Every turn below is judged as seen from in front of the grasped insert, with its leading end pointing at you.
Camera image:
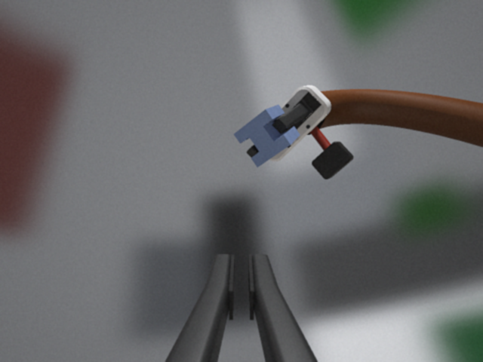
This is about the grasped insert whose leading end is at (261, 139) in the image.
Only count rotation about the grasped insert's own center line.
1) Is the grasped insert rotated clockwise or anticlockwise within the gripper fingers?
clockwise
